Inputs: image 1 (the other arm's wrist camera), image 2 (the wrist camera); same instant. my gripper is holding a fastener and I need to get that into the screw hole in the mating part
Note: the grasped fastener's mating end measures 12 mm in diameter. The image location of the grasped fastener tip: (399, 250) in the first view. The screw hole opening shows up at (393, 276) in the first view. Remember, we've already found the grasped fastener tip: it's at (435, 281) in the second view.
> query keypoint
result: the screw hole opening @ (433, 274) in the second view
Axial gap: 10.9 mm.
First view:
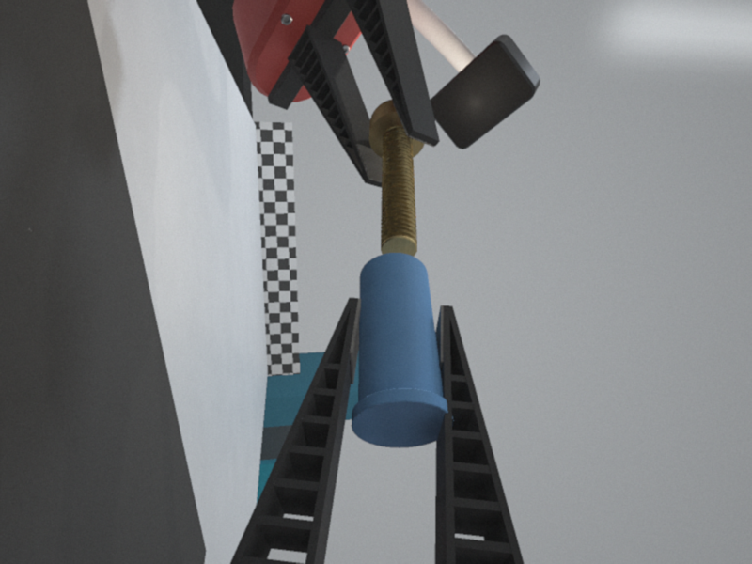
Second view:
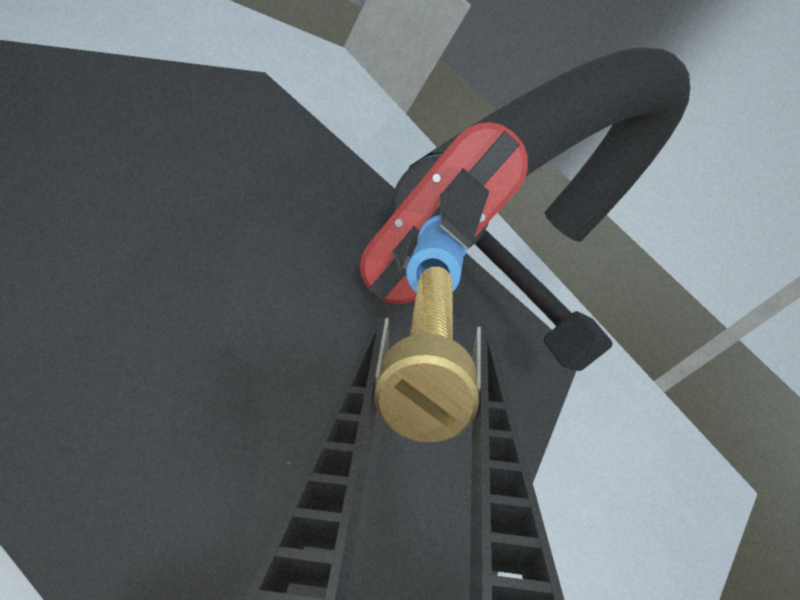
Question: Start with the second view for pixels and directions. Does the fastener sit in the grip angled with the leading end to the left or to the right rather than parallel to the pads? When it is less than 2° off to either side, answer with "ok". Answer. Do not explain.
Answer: ok
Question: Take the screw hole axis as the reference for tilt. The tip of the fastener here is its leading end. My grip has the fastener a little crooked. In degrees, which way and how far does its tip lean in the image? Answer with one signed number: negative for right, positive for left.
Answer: 4°
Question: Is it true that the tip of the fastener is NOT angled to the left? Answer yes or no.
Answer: no
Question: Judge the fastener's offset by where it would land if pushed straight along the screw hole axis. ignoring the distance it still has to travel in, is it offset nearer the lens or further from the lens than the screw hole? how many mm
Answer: nearer the lens, 1.6 mm
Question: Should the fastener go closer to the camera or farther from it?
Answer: Farther
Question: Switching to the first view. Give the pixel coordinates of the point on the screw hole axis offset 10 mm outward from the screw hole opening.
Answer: (392, 254)
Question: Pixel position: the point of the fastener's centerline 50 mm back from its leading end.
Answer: (397, 156)
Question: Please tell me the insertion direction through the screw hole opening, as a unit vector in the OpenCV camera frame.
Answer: [0.01, 0.73, -0.68]
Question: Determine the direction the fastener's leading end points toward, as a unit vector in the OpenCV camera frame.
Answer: [-0.03, 0.77, -0.63]
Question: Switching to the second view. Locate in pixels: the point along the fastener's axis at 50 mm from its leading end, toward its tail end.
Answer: (430, 350)
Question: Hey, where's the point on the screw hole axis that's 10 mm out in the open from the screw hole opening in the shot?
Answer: (430, 283)
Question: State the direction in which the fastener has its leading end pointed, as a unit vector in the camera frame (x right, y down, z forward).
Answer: [0.11, -0.41, 0.91]
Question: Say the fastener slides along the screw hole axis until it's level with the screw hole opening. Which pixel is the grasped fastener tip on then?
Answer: (438, 271)
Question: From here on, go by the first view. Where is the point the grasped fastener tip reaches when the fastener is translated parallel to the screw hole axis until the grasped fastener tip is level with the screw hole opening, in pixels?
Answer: (400, 274)
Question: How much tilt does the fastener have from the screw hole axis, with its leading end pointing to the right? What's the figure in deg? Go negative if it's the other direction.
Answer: -2
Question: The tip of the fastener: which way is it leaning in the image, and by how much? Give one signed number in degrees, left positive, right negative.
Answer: 2°
